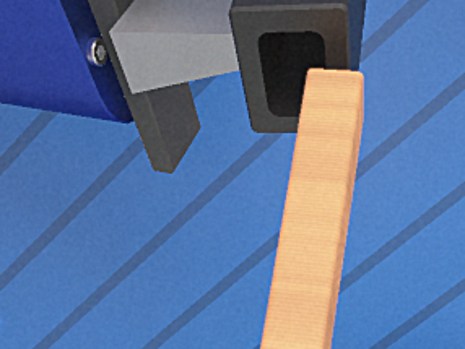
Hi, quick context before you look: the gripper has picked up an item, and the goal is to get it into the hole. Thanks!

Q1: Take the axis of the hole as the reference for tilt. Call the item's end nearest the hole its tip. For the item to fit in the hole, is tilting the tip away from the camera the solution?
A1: Yes

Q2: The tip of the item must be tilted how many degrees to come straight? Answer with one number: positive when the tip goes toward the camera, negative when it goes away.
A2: -17°

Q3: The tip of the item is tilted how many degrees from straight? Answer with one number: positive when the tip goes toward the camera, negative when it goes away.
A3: +17°

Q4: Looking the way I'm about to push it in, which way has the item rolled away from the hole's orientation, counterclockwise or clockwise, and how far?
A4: Clockwise, 3°.

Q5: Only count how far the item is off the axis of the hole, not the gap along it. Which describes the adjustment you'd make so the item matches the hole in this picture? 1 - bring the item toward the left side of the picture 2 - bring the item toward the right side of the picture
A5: 1

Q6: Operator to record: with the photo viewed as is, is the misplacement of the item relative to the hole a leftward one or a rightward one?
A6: Rightward

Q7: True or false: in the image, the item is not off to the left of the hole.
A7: True

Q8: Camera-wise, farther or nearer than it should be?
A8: Farther

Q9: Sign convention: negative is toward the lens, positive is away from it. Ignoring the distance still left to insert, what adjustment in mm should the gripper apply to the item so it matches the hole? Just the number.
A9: -0.6

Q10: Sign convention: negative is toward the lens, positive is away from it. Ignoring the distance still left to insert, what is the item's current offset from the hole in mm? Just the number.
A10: 0.6
